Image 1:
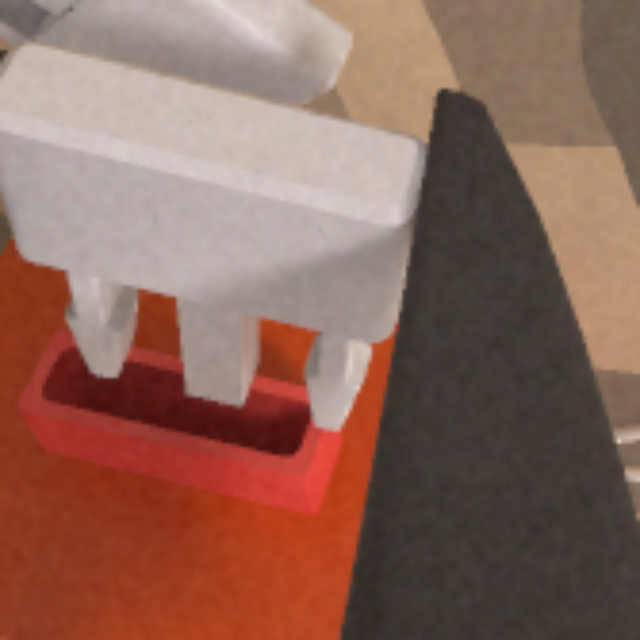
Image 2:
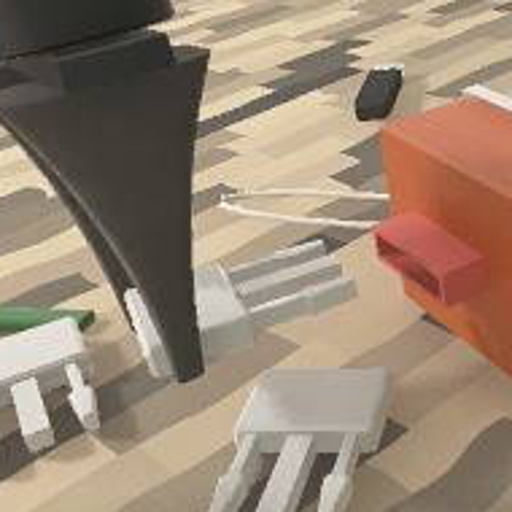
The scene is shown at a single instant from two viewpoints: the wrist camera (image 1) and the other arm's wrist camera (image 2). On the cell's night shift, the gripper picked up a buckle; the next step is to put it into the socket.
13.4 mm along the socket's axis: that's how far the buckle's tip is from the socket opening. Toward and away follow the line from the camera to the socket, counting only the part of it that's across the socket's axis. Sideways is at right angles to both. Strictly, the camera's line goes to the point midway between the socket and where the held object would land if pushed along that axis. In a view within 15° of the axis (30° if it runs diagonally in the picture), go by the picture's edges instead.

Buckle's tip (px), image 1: (223, 379)
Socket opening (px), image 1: (177, 401)
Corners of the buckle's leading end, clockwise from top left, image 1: (108, 326), (353, 385), (339, 432), (88, 373)
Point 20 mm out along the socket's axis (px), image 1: (139, 314)
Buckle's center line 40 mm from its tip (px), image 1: (212, 162)
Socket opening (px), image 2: (407, 265)
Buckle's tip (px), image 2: (338, 267)
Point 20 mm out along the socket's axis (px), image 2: (329, 297)
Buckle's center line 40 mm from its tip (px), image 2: (162, 325)
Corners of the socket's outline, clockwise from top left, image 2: (375, 232), (438, 277), (441, 301), (379, 254)
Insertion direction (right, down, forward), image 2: [0.81, -0.33, 0.49]
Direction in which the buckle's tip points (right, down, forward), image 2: [0.87, -0.29, 0.39]
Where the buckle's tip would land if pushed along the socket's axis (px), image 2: (389, 247)
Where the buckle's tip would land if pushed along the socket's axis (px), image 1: (242, 433)
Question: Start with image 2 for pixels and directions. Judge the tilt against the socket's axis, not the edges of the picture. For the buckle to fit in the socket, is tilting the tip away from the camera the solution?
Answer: Yes
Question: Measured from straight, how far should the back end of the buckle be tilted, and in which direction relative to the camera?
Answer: 7°, toward the camera
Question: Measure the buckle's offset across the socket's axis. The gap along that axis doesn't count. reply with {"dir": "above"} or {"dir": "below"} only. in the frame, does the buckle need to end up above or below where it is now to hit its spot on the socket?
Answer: {"dir": "below"}
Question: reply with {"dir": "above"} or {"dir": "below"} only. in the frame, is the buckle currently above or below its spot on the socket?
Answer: {"dir": "above"}
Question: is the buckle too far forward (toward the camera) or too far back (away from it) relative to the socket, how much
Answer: too far back, 5.8 mm
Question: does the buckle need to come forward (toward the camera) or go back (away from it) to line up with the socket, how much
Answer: forward, 5.8 mm
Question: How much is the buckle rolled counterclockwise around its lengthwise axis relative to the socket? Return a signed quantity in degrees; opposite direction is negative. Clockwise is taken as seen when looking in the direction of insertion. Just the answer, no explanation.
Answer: 3
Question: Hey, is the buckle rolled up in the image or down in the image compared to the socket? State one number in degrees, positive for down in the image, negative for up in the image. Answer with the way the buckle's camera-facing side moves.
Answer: -3
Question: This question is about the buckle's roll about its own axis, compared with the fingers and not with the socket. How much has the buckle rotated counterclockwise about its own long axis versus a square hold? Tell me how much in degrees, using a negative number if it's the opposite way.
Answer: -6
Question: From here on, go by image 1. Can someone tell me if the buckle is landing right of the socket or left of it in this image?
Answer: It's landing right of it.
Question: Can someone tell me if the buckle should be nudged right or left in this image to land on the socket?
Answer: It should be nudged left.
